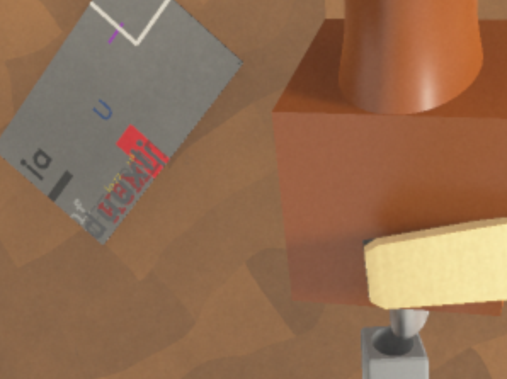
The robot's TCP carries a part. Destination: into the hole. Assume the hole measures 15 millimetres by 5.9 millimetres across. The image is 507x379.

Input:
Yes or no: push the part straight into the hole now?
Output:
No. Tilt the part's tail end 20° away from the camera, pivoting on its tip. Turn it 14° counterclockwise, as seen from its tail end. Move the part 0.0027 m left and 0.0040 m toward the camera. Then push it straight in.

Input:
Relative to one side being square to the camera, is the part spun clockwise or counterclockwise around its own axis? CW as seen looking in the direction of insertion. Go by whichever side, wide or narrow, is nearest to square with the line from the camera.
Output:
clockwise

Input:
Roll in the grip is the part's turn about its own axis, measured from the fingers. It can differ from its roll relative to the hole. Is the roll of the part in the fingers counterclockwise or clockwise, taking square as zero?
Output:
clockwise

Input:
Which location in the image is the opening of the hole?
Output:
(392, 341)

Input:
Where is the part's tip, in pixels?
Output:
(410, 311)

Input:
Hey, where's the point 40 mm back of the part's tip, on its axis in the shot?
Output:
(411, 41)

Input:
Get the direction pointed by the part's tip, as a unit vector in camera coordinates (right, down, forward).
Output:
[0.09, 0.77, 0.63]

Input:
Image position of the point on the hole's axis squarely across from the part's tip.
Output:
(391, 318)

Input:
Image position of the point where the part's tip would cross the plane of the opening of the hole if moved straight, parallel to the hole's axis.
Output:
(411, 332)
